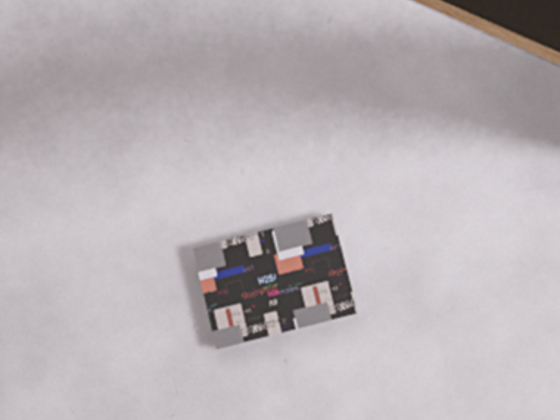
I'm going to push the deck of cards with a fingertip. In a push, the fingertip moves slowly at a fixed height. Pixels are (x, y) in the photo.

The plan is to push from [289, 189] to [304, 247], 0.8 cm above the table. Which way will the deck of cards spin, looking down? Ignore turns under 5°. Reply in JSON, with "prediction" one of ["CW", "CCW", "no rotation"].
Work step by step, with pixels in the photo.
In the photo, it goes mostly down.
The center of mass is at [275, 280].
The push's line passes right of the center of mass.
Pushing down, right of the center of mass, turns it clockwise.
Answer: {"prediction": "CW"}
